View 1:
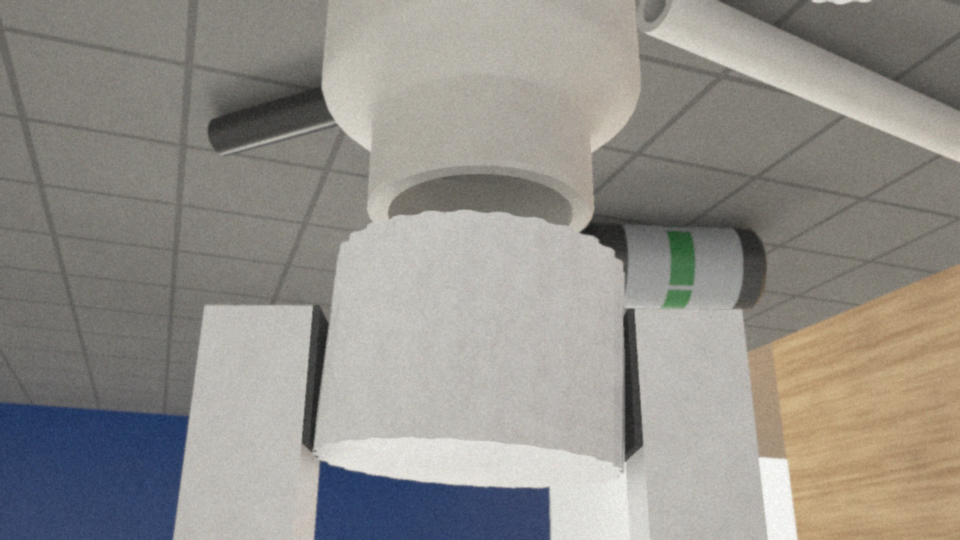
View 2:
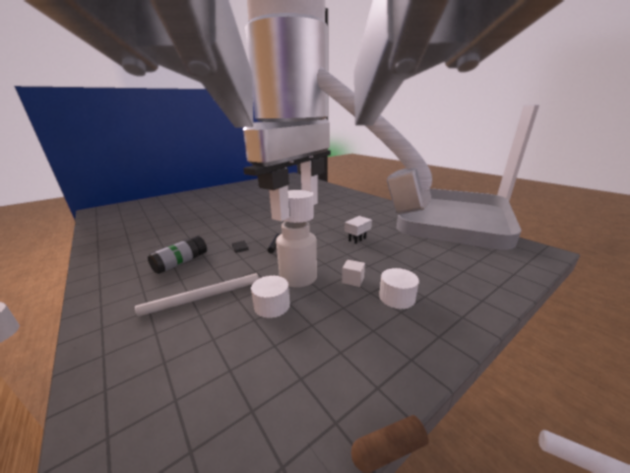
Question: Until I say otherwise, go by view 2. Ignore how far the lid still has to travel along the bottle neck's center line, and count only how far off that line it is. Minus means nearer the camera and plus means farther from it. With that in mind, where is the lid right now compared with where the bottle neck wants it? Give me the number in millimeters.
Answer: -1.4 mm
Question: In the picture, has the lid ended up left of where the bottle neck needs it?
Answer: No
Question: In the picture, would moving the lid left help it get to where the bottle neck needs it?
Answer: Yes
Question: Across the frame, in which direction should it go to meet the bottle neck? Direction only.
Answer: left
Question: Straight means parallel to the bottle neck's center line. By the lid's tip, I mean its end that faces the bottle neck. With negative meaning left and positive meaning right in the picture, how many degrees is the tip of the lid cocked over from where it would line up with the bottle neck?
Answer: -1.7°
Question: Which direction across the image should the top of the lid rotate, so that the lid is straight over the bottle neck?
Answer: Left
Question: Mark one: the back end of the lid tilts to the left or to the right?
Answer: right
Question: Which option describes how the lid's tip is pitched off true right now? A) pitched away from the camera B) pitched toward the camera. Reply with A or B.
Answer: B
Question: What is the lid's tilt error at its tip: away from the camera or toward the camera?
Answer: The tip is off by 2.8° toward the camera.
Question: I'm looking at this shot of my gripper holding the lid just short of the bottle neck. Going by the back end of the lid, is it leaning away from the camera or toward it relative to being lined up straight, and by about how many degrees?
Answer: Away from the camera, 2.8°
